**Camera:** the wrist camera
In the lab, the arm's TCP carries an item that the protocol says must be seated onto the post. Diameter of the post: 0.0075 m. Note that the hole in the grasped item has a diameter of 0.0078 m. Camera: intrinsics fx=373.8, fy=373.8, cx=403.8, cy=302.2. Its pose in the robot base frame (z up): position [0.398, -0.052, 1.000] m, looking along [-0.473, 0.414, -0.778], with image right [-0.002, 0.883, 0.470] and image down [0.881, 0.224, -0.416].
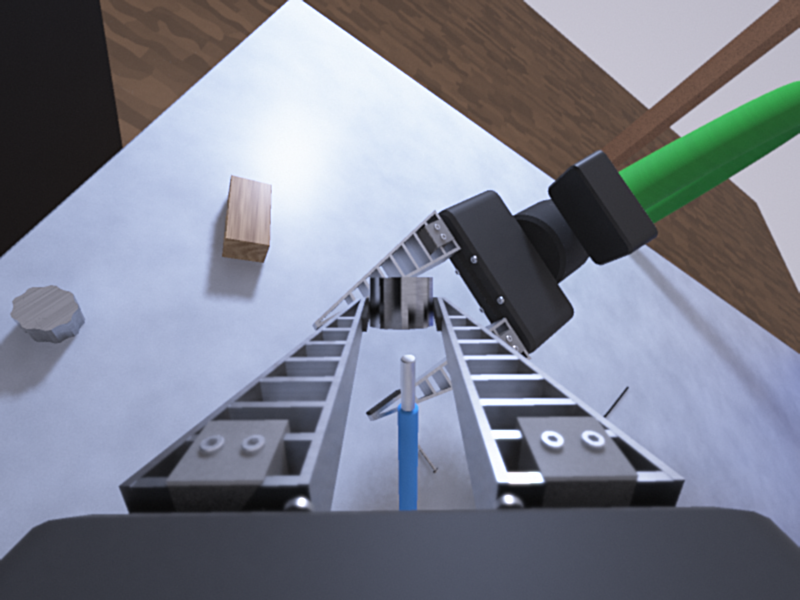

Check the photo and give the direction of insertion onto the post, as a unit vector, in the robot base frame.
[0.61, 0.38, -0.70]

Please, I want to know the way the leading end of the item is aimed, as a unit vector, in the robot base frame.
[0.85, 0.26, -0.46]

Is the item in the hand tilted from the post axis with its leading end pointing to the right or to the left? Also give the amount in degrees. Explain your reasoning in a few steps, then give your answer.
Leading end at (401, 325)
20 mm back along its center line: (401, 282)
If it were straight, that would be at (401, 285)
The difference has a component of 0.2 px to the left
At about 2.21 px/mm, that's 0.2 / 2.21 = 0.1 mm
Its rear end leans asin(0.1 / 20) = 0° that way
Answer: 0°

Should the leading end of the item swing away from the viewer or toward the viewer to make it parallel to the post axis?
Away
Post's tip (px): (408, 358)
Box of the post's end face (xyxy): [401, 354, 414, 361]
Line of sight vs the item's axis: 83°
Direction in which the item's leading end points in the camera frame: [0.01, 1.00, 0.06]

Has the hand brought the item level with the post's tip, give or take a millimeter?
No
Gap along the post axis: 19.5 mm
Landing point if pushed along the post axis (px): (401, 361)
